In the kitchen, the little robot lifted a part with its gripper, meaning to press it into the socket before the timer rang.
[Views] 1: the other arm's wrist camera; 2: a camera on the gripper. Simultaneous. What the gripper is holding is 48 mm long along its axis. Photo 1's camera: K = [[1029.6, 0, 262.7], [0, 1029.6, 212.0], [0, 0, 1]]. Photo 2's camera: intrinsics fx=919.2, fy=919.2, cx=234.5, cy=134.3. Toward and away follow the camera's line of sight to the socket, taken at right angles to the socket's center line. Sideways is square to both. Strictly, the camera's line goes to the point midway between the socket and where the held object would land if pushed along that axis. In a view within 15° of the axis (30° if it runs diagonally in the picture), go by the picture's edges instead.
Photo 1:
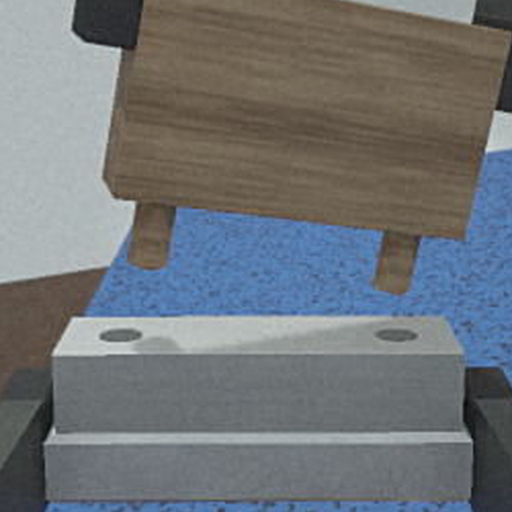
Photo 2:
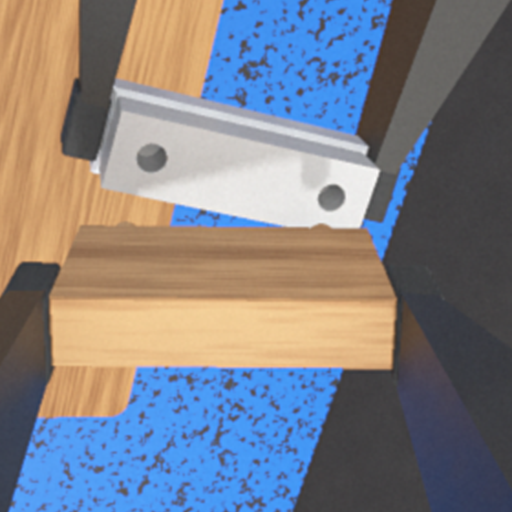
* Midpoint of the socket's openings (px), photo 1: [258, 334]
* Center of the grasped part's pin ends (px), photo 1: [272, 277]
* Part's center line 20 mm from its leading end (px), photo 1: [295, 163]
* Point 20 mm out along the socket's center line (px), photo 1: [258, 212]
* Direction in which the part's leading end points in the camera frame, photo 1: [-0.18, 0.96, 0.20]
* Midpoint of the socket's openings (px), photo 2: [244, 178]
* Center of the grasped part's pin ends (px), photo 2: [223, 235]
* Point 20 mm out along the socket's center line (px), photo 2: [262, 212]
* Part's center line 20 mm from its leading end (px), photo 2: [223, 270]
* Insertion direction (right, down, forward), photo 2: [-0.19, -0.30, 0.93]
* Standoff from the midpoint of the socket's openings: 6 mm
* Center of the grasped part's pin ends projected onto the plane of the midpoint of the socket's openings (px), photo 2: [219, 224]
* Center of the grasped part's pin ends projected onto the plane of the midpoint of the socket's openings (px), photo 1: [272, 311]

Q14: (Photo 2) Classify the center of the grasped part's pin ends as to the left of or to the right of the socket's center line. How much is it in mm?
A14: 10 mm left

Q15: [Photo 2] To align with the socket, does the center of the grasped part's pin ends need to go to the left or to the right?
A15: Right

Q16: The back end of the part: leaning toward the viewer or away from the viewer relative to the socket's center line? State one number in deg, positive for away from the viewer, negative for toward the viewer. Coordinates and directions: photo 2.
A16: -7

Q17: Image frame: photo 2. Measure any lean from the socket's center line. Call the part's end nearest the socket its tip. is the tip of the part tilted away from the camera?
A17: yes

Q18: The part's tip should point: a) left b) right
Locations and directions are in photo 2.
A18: a

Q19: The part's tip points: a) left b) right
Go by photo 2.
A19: b

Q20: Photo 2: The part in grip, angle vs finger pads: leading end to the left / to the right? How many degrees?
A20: 0°

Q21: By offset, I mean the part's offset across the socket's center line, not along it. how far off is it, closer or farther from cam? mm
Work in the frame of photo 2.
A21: farther, 8 mm

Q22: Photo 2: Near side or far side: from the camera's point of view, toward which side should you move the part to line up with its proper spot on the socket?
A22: Near side

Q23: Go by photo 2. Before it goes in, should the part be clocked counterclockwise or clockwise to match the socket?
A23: clockwise

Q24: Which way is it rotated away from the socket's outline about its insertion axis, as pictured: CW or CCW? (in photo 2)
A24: CCW

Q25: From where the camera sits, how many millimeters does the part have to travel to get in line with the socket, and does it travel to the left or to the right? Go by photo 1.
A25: 2 mm, to the left
